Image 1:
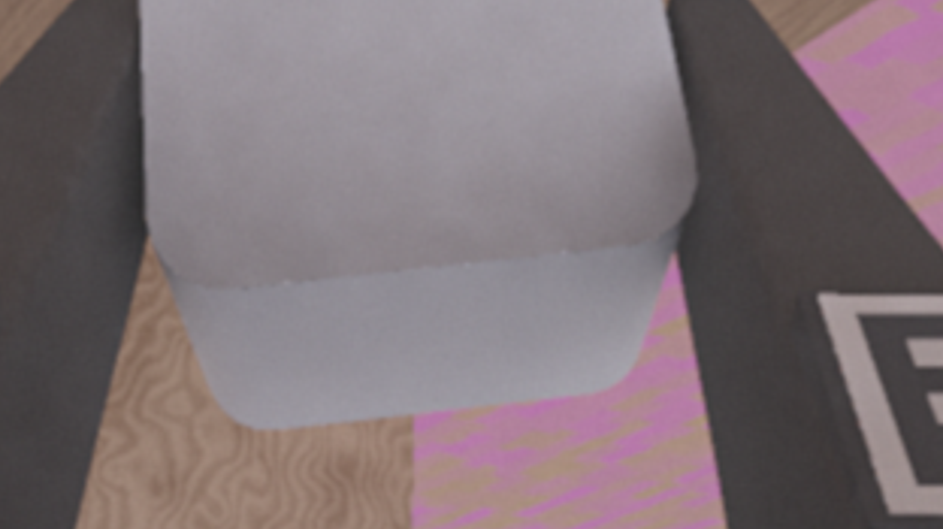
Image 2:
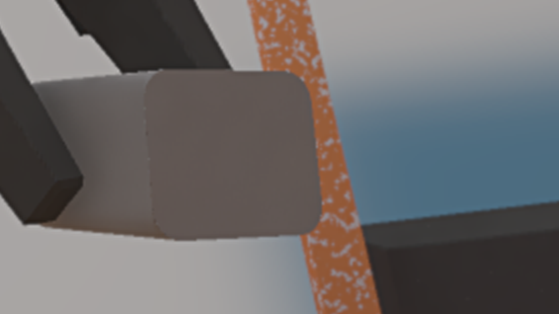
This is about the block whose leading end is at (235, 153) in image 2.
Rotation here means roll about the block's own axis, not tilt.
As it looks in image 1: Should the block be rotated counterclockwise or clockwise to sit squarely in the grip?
Clockwise

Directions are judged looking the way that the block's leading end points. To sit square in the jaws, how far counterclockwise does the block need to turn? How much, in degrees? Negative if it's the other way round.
-7

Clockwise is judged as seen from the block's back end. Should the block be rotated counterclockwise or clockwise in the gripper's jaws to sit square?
Clockwise

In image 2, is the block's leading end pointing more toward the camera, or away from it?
Toward

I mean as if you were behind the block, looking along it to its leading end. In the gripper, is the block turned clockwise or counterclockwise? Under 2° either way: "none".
Counterclockwise
